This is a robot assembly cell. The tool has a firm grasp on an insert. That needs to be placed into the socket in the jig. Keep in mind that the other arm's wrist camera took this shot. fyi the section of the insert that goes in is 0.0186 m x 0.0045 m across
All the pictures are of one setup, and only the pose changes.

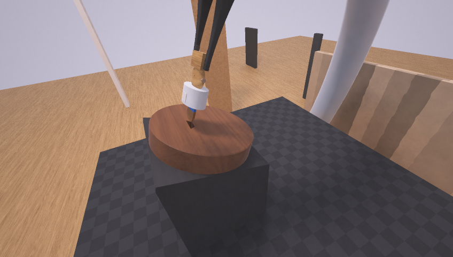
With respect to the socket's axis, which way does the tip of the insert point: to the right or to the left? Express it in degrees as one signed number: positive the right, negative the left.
-2

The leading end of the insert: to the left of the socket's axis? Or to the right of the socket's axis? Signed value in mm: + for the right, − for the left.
-1

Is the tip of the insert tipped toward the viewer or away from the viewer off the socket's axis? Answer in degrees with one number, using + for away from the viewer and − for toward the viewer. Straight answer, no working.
-4

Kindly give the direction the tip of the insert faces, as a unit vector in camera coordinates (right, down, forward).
[-0.24, 0.90, 0.36]

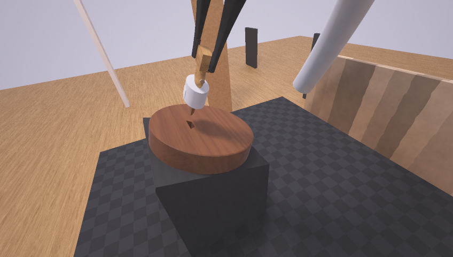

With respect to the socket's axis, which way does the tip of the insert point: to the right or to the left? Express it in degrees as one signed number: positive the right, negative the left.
-5

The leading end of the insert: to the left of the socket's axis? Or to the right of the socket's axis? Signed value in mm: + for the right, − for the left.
-2

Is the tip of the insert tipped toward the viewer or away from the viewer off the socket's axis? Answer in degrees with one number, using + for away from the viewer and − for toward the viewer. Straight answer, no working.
12

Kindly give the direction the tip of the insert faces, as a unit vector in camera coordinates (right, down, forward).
[-0.33, 0.74, 0.59]

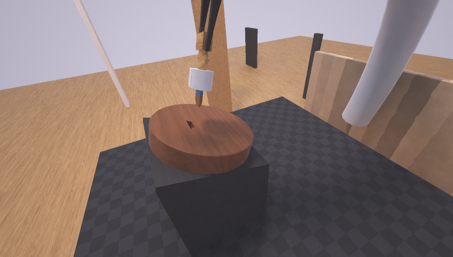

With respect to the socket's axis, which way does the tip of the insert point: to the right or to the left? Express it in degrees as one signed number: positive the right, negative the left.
4

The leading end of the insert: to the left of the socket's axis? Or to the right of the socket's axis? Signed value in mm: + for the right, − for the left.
6

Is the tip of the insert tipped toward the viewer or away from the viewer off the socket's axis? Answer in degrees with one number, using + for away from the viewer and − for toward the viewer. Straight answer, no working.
-9

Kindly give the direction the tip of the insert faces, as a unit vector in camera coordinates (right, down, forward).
[-0.14, 0.94, 0.31]

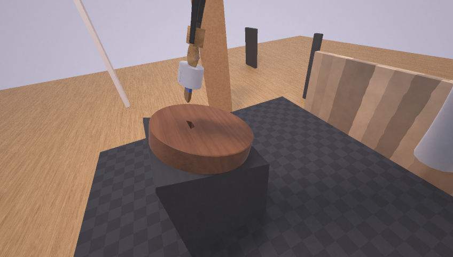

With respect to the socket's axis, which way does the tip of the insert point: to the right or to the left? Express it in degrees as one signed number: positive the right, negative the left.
0

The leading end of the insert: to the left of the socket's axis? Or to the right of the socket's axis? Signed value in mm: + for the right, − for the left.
-8

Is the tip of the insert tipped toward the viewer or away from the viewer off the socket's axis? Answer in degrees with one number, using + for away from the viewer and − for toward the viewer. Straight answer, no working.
0

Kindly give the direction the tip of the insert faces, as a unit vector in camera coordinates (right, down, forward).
[-0.22, 0.87, 0.43]
